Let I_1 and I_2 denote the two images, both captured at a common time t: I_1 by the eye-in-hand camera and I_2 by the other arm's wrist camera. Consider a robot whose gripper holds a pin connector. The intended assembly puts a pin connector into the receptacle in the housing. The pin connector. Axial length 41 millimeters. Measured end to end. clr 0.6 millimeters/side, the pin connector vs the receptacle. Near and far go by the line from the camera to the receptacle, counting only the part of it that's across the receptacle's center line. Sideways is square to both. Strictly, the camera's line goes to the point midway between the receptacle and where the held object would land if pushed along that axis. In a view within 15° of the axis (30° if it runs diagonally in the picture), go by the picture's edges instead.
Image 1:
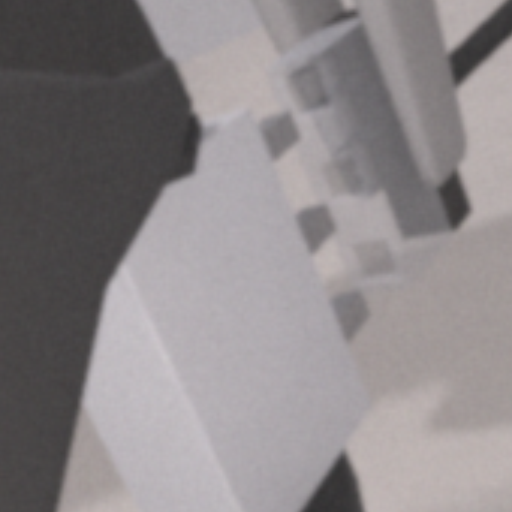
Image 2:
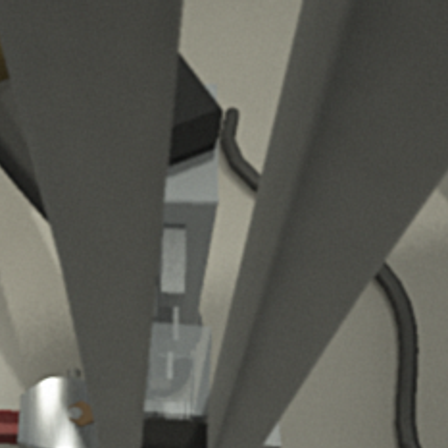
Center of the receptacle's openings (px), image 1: (339, 181)
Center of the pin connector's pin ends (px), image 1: (319, 218)
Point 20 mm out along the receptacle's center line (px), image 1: (264, 255)
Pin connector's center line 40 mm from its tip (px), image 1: (142, 399)
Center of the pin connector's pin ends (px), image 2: (166, 345)
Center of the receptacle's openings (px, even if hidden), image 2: (171, 387)
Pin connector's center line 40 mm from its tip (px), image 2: (170, 174)
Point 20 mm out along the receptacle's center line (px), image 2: (177, 292)
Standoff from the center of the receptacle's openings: 9.2 mm
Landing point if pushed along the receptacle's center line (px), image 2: (163, 390)
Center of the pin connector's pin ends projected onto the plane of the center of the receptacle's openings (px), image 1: (351, 186)
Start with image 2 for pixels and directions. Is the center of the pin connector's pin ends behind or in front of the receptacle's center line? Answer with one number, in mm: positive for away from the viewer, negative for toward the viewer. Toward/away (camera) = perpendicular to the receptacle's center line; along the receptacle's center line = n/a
1.0
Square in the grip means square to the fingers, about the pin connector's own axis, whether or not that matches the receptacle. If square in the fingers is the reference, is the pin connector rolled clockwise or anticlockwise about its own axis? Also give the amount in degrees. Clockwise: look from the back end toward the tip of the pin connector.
0 degrees
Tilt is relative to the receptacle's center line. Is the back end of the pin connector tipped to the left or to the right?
left
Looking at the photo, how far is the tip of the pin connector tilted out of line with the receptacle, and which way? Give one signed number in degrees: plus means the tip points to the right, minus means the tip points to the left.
2°
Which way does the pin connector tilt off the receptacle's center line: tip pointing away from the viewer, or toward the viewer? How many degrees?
Away, 1 degree
